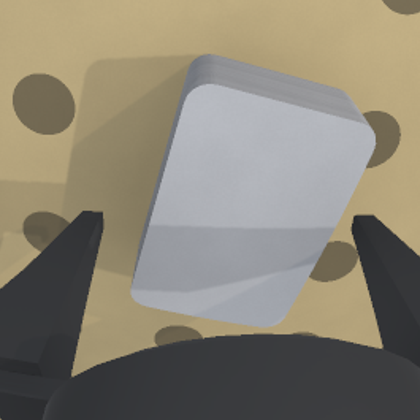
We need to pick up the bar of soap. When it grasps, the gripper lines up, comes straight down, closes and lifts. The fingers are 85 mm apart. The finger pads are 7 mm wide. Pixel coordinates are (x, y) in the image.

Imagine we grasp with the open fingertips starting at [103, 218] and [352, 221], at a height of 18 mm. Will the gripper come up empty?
No
